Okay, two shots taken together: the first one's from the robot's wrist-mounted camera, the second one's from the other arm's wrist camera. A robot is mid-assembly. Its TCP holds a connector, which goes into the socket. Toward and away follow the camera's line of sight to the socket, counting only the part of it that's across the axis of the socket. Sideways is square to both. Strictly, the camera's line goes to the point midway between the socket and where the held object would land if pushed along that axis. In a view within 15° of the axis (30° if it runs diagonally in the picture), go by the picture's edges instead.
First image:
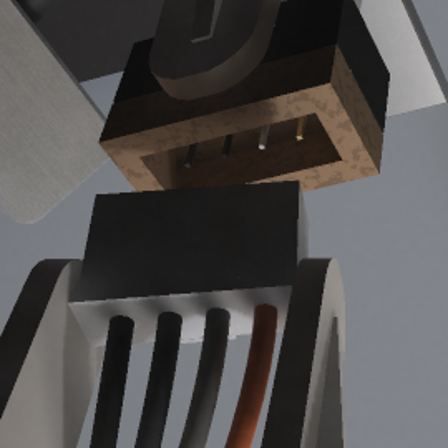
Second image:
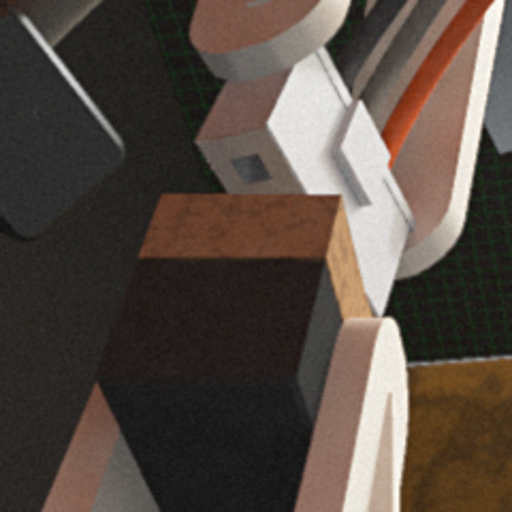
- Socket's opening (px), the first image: (241, 158)
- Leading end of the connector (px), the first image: (205, 207)
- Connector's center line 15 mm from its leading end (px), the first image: (197, 290)
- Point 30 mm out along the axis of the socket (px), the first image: (204, 318)
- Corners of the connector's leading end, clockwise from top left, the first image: (95, 193), (299, 178), (309, 221), (114, 236)
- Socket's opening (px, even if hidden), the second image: (291, 324)
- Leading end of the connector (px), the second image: (292, 236)
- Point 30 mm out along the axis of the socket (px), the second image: (338, 143)
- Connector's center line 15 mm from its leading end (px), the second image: (324, 157)
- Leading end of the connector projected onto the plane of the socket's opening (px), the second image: (273, 303)
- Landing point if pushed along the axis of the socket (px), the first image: (218, 157)
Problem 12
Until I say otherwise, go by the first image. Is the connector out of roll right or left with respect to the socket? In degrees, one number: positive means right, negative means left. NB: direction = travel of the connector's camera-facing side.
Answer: 17
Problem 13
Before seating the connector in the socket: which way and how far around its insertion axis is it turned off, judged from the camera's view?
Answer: clockwise 17°
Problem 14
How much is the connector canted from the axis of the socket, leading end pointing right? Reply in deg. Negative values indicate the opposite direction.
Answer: -6
